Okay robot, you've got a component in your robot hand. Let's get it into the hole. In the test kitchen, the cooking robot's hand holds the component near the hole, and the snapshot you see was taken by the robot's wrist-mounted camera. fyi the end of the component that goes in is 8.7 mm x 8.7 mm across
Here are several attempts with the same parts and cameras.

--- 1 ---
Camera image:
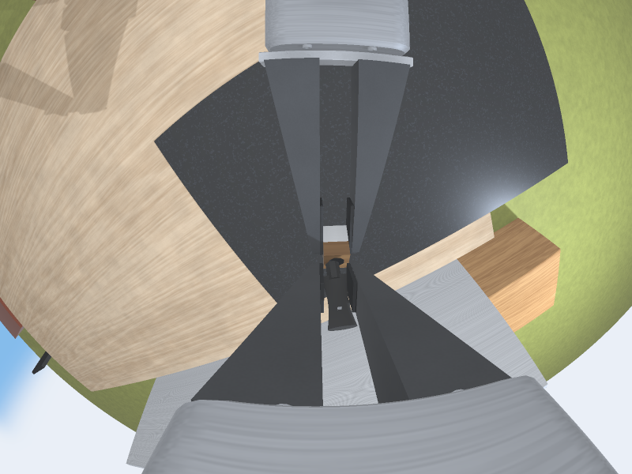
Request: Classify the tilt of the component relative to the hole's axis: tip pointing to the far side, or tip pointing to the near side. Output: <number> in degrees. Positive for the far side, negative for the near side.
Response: 3.3

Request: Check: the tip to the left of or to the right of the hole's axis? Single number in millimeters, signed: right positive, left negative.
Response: -3.0

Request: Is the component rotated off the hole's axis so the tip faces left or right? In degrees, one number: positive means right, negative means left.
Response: -3.9
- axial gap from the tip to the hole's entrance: 1.8 mm

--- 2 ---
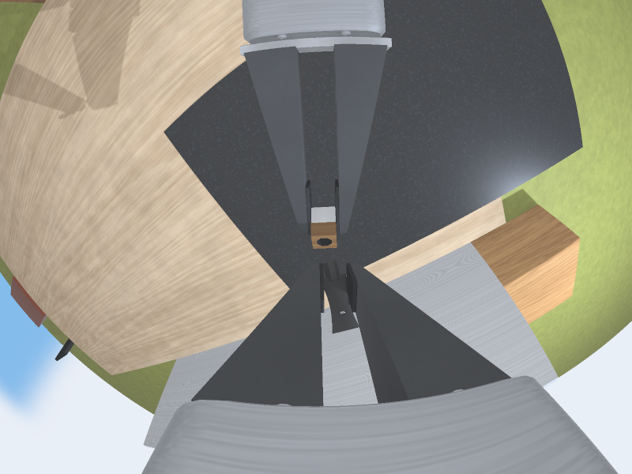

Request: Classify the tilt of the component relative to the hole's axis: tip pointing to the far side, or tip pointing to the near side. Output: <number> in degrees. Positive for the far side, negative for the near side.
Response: -11.3

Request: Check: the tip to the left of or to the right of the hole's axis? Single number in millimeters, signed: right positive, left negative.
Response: 3.1

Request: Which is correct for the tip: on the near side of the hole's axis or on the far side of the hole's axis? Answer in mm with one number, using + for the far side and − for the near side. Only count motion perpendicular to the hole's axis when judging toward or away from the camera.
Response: -0.2

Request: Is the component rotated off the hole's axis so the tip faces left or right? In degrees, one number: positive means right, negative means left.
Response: -12.1
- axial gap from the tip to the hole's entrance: 16.2 mm

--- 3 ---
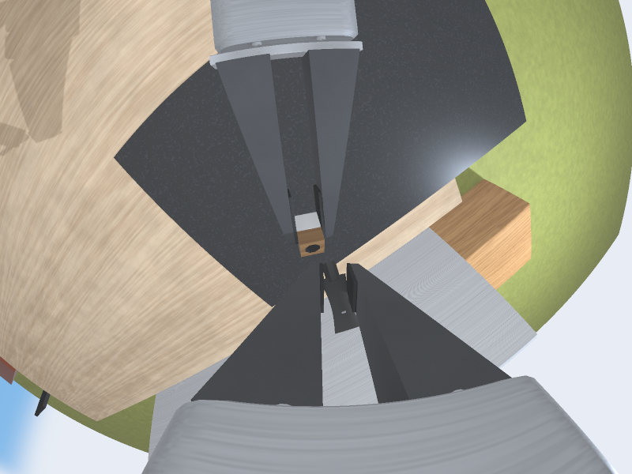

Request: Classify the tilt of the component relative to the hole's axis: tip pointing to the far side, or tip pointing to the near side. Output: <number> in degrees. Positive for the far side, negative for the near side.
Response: -12.3

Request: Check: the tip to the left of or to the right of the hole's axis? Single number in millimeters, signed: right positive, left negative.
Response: 7.5

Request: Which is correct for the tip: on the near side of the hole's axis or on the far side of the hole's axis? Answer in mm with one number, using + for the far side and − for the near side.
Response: -1.8

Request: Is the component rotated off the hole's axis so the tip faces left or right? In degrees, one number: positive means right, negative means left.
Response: -0.9
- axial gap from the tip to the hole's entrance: 14.6 mm

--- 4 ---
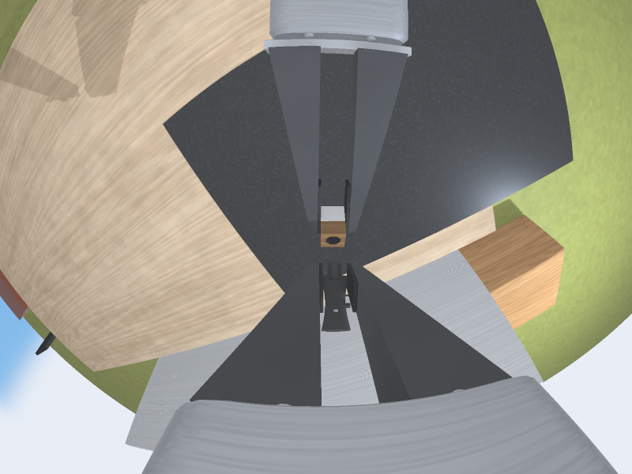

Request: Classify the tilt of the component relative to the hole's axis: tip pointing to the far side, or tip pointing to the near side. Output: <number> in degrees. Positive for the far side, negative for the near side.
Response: 0.0

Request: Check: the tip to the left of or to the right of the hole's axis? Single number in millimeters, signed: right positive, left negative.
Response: 0.0

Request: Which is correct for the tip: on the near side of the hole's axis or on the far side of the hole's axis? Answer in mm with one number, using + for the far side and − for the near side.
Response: 0.0

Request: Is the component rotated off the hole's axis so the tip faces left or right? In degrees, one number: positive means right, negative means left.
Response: 0.0
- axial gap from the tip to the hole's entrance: 17.9 mm

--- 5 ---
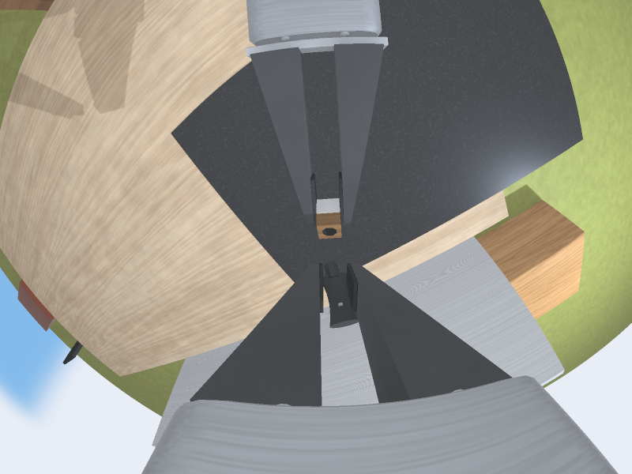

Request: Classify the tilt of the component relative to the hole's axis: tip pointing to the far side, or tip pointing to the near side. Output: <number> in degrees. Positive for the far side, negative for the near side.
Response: 14.3

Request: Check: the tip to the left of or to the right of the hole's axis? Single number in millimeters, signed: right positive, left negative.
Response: 0.0

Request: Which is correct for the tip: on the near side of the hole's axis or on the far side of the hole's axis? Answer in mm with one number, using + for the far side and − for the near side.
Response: 0.4

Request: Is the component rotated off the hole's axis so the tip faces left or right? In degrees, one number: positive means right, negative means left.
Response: -9.2
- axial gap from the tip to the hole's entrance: 26.3 mm

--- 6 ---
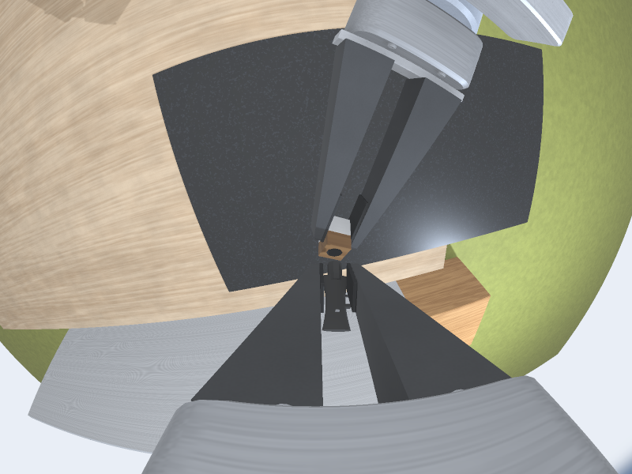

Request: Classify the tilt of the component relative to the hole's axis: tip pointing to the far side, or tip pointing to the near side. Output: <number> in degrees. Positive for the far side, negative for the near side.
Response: -1.1

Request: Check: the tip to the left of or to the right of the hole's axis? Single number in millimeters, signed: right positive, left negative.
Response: -0.1

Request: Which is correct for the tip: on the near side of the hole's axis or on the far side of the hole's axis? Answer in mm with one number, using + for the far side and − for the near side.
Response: 1.7

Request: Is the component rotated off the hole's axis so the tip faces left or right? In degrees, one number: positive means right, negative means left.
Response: -2.0
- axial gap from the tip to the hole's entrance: 7.4 mm

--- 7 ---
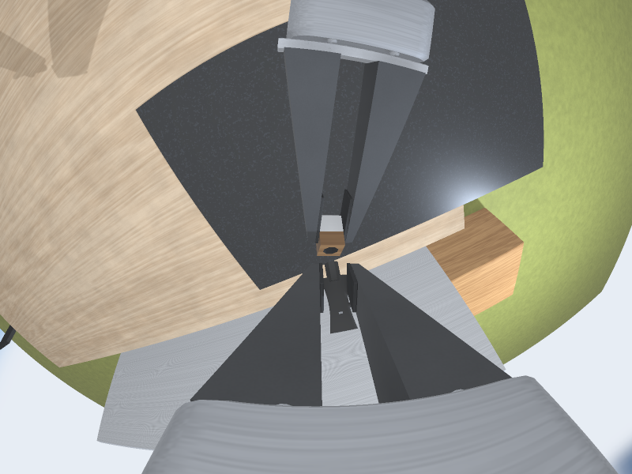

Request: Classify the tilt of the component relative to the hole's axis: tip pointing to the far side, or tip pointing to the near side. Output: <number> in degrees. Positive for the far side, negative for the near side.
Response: -6.3

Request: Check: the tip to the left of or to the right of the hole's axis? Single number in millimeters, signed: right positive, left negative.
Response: -0.6

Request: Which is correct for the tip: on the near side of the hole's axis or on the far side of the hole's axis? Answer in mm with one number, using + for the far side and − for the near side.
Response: -7.0

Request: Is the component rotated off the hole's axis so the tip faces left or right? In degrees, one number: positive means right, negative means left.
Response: -5.0
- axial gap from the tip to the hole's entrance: 12.3 mm

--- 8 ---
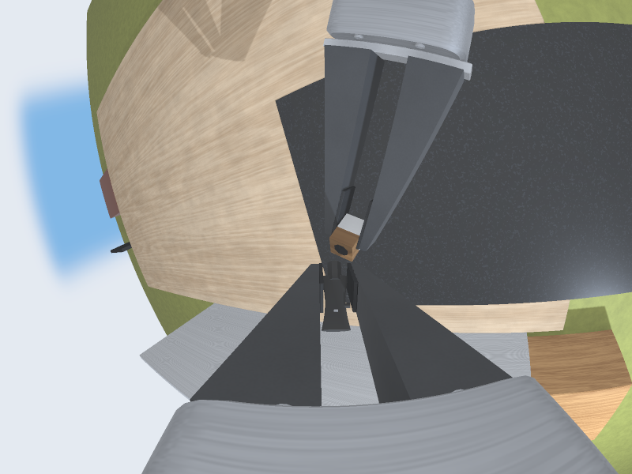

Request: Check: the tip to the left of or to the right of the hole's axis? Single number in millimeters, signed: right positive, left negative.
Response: 1.1

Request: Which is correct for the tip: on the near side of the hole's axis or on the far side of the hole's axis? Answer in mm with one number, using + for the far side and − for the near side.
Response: 3.4

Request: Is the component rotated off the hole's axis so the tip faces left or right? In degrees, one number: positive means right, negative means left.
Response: -31.3
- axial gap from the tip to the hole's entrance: 9.5 mm
